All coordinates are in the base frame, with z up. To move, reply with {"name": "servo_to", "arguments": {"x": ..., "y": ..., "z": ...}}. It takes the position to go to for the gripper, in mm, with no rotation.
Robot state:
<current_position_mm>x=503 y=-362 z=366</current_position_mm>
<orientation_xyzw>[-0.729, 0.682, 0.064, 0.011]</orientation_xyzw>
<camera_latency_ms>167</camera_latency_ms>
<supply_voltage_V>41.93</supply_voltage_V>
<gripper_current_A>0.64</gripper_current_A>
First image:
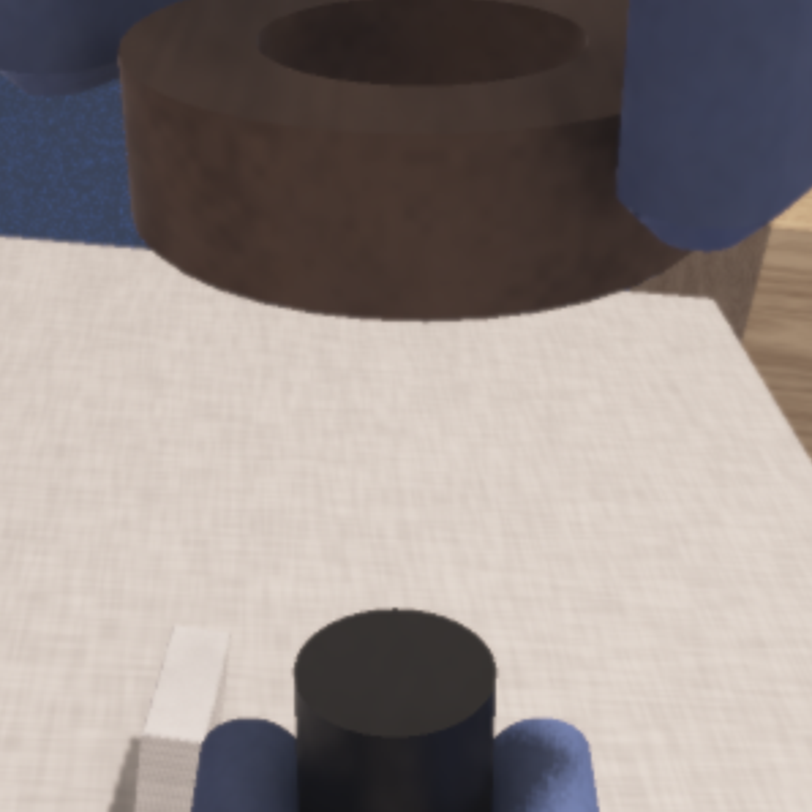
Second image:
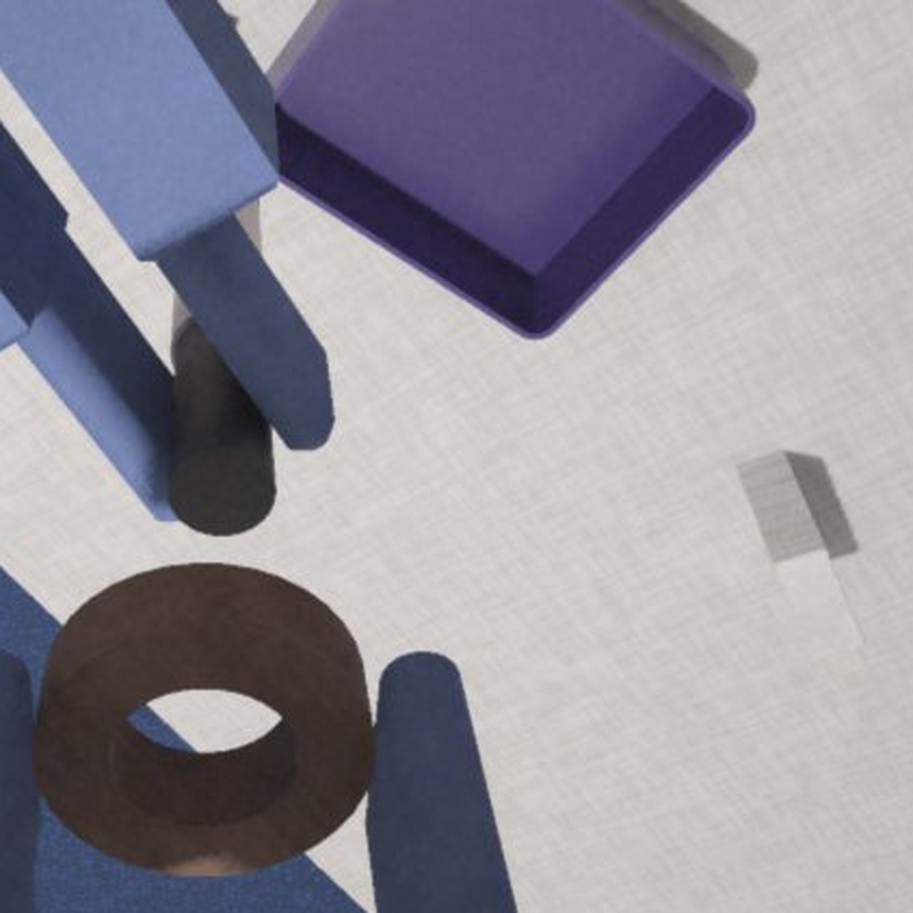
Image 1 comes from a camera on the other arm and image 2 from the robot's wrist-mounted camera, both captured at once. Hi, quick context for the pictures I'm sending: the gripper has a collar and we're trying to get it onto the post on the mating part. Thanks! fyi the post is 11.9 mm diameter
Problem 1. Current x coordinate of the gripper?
503 mm
